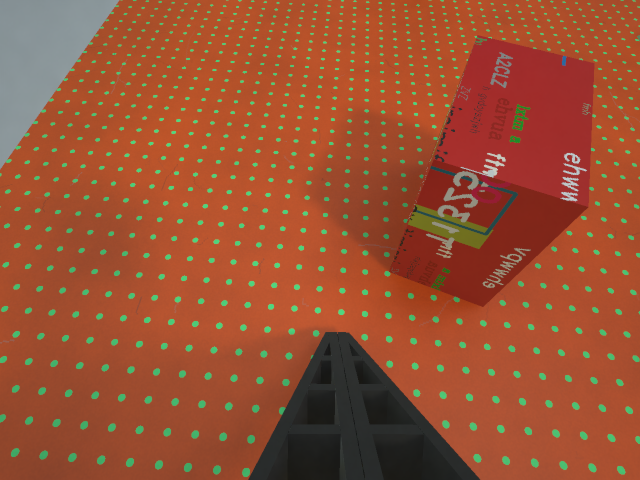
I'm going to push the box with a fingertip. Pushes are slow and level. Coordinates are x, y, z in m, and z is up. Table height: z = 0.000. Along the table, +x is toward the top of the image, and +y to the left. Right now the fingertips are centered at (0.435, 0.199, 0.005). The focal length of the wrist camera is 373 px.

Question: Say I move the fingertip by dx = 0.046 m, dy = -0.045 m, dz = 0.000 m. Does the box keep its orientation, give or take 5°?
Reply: Yes.

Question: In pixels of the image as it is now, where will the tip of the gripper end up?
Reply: (435, 240)

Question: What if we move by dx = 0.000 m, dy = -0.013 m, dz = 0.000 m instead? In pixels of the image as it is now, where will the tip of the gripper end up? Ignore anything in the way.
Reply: (371, 343)

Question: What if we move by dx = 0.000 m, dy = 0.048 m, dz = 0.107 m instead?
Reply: (24, 99)
